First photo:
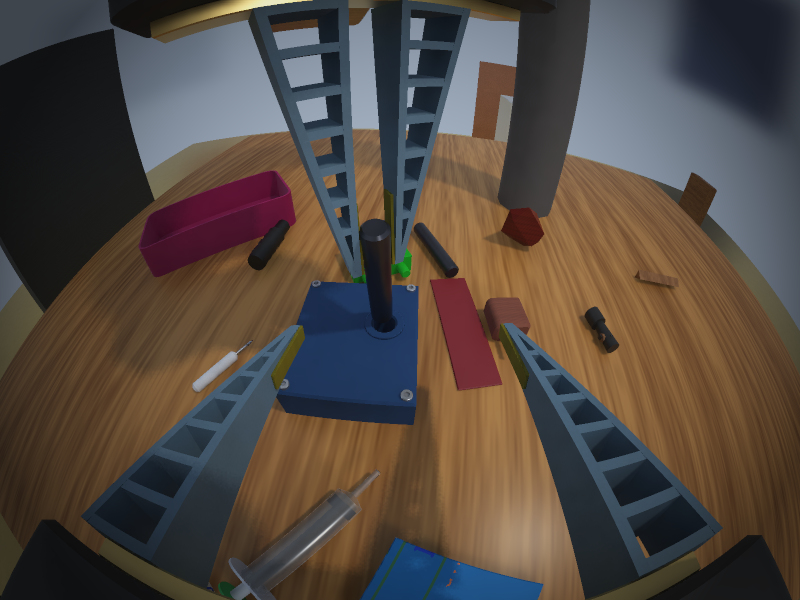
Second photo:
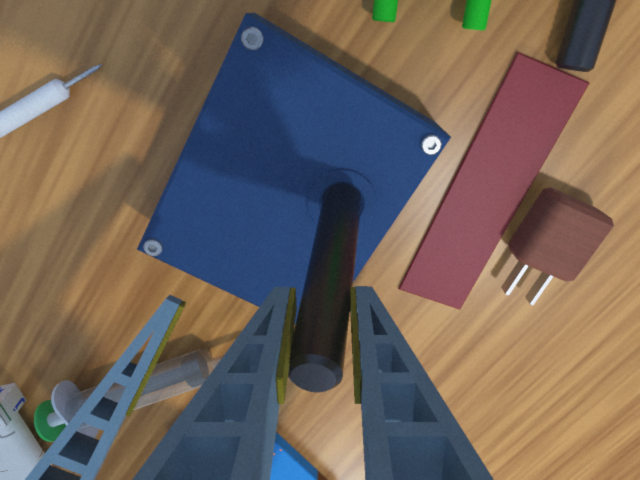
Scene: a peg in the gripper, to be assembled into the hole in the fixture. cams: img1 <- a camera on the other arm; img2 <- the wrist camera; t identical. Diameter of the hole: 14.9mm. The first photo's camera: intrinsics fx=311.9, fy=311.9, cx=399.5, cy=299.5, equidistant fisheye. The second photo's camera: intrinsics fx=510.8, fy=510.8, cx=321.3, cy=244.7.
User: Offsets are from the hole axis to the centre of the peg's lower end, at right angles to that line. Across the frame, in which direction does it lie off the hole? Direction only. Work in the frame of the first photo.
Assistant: left

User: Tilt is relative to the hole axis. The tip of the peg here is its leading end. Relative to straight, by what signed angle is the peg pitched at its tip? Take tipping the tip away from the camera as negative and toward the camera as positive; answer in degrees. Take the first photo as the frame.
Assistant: -15°

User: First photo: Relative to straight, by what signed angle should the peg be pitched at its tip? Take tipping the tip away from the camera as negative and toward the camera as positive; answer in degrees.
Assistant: +15°

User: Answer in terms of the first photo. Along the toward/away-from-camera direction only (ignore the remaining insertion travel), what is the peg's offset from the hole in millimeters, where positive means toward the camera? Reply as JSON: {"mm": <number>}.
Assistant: {"mm": -3.6}
